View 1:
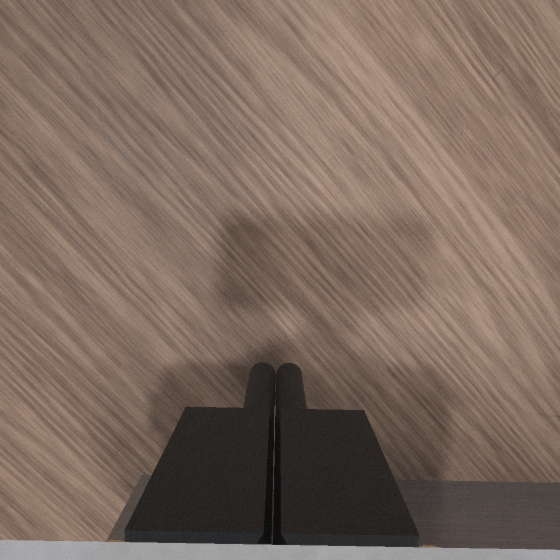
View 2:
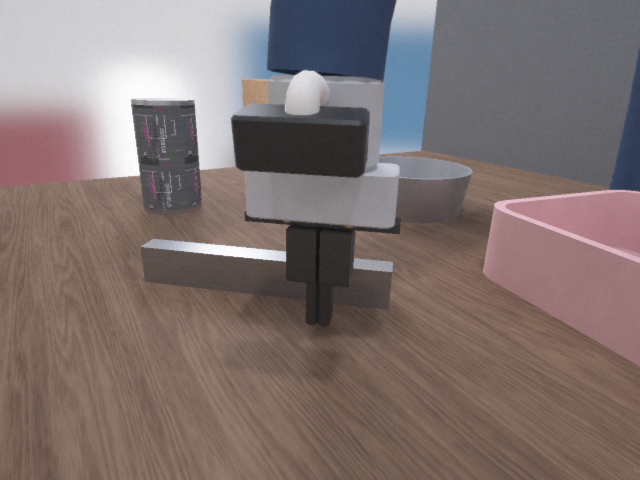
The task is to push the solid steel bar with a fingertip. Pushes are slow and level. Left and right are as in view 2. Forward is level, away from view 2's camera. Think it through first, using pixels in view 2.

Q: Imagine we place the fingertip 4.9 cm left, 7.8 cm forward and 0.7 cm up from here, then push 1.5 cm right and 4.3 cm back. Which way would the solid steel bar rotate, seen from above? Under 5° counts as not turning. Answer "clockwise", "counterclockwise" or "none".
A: Center of mass: (264, 272)
Path: (257, 258) to (270, 283)
Looking along the push, its line passes 0.1 cm left of the center of mass.
That leaves almost no lever to turn it.
Answer: none
